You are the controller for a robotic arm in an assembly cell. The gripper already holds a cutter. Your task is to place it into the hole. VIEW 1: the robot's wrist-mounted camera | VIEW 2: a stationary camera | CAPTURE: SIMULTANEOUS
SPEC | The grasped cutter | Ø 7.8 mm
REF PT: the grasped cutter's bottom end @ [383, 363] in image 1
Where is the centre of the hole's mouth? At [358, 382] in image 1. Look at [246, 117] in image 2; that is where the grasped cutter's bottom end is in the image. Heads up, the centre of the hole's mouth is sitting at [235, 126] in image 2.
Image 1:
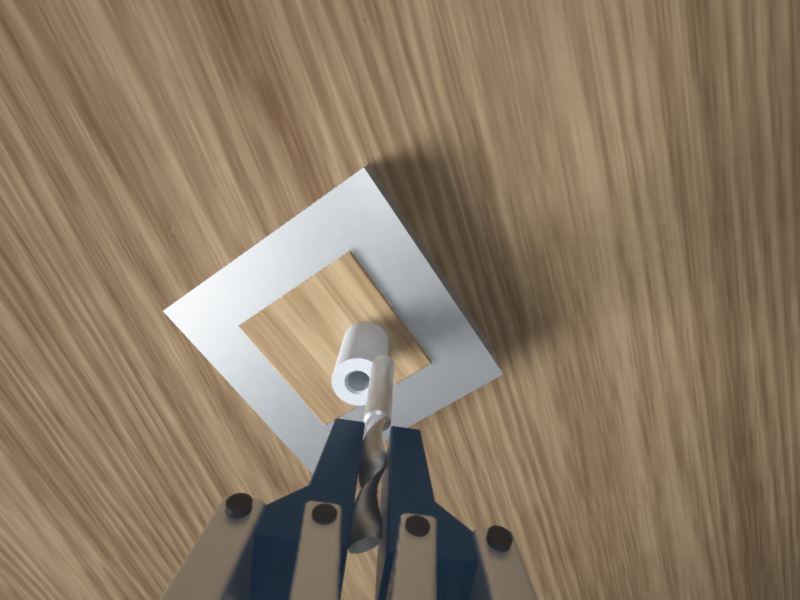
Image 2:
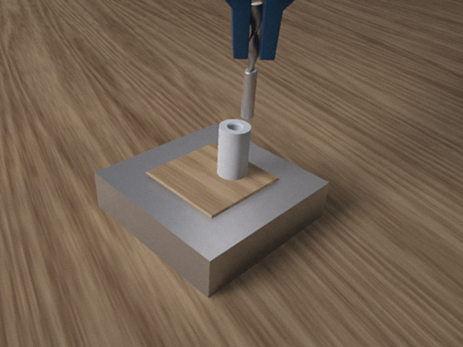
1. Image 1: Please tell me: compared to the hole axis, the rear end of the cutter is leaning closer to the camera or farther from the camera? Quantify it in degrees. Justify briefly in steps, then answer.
If it were straight, the cutter would be seen about 29° from end-on
It's seen about 33° from end-on
Its rear end leans 33 - 29 = 4° farther from the camera, so its leading end points closer to the camera
So: farther, 4 deg

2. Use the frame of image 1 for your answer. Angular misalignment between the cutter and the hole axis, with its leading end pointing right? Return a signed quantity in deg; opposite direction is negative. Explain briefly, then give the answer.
Leading end at [383, 363]
50 mm back along its center line: [371, 476]
If it were straight, that would be at [373, 464]
The difference has a component of 0.0 px left
At about 4.16 px/mm, that's 0.0 / 4.16 = 0.0 mm
Its rear end leans asin(0.0 / 50) = 0° that way
So: 0

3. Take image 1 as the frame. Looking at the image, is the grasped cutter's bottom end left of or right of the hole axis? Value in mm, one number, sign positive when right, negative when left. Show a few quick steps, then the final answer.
Leading end at [383, 363], hole at [358, 382]
Gap along the axis ≈ 1.6 mm
Pushed straight in, it lands at [383, 361]
Its miss has a component of 21.8 px right
Scale that way ≈ 2.87 px/mm
Offset = 21.8 / 2.87 = 7.6 mm
So: +7.6

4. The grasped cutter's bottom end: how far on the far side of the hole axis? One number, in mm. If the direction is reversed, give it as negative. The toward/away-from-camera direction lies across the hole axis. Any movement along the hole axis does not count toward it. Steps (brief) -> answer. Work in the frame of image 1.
Image 1: leading end at [383, 363], hole at [358, 382]
Image 2: leading end at [246, 117], hole at [235, 126]
Let g be the gap along the axis, d the offset away from image 1's camera, and s the offset to the right in image 1
s ≈ 7.6 mm
In image 1 it looks -7.6 mm out along the axis: 0.52 g + 0.85 d - 0.04 s = -7.6
In image 2 it looks 6.1 mm out along the axis: 0.89 g - 0.46 d + 0.04 s = 6.1
Solving: g = 1.6 mm, d = -9.5 mm
So: -9.5
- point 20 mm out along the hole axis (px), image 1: [352, 415]
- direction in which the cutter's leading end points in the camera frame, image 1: [0.02, -0.41, 0.91]
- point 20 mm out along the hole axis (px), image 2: [237, 95]
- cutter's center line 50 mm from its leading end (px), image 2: [253, 37]
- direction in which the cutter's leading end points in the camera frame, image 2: [-0.06, 0.81, 0.59]
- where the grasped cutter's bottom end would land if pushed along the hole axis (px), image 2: [246, 119]

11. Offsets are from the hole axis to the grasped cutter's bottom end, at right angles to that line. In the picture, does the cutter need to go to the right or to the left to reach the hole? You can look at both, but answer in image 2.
It needs to go to the left.
